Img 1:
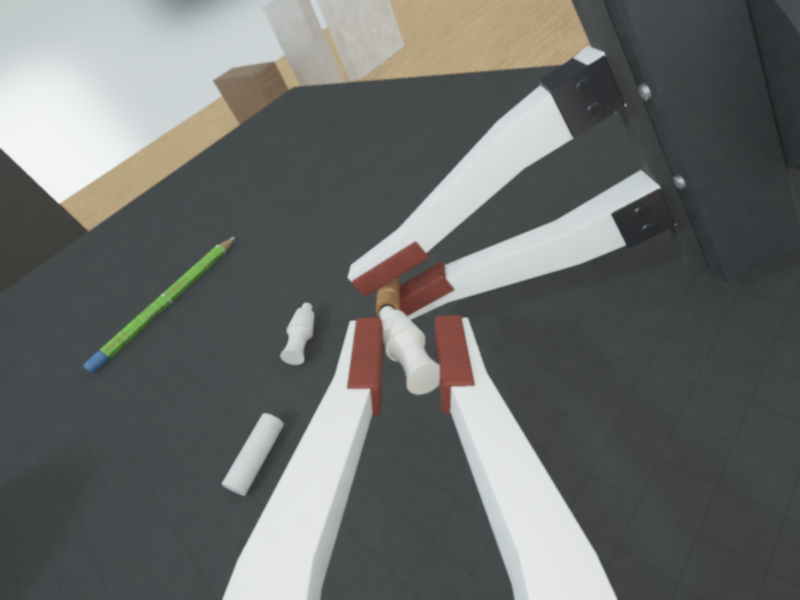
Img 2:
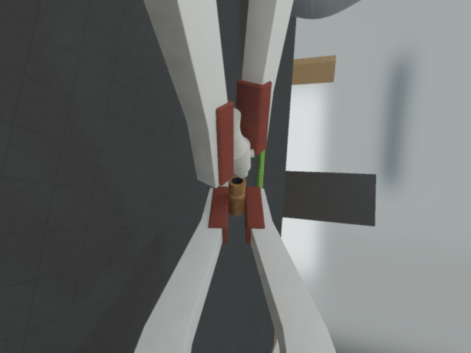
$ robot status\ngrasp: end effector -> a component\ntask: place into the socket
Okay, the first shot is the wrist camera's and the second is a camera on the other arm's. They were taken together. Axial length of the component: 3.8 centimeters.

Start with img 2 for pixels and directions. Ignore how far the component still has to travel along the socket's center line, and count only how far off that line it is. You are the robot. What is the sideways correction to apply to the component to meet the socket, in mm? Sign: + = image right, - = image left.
-2.9 mm
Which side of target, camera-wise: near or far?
Near.
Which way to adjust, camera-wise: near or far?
Far.
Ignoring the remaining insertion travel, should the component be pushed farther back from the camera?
Yes.
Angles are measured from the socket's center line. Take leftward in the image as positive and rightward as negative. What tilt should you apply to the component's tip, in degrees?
12°
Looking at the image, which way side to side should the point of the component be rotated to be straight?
Left
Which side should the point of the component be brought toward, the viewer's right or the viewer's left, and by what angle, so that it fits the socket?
The viewer's left, 12°
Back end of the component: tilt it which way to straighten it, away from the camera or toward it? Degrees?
Away from the camera, 17°
